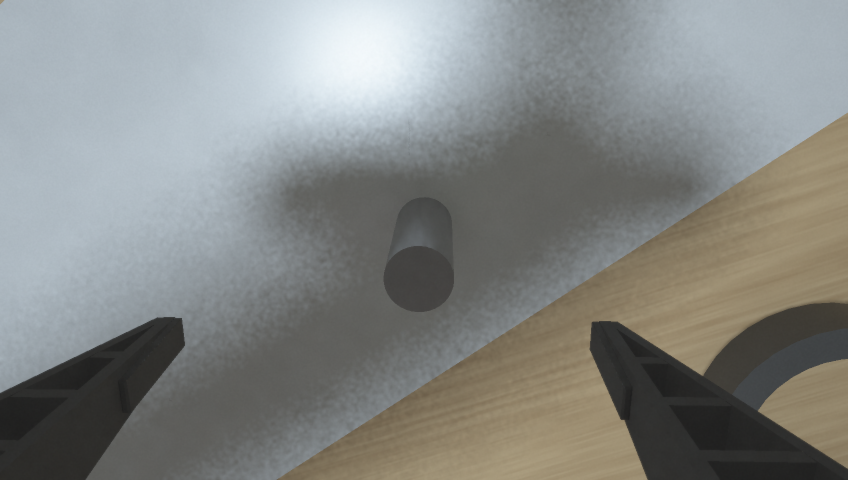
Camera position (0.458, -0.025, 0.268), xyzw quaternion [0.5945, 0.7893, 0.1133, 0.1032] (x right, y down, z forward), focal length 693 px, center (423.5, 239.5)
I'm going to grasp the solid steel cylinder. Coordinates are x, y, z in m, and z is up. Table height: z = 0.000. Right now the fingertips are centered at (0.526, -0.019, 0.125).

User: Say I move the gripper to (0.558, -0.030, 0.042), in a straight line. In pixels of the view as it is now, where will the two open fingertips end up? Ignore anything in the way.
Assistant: (222, 301) and (482, 303)

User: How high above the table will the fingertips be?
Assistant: 0.042 m

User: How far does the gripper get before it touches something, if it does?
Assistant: All the way

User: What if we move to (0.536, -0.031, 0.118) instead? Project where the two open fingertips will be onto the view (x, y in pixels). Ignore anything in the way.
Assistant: (141, 343) and (525, 347)

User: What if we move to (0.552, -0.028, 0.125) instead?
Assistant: (129, 415) and (517, 420)

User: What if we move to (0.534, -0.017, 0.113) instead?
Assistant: (205, 340) and (578, 344)

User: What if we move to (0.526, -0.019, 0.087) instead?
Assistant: (233, 272) and (562, 275)
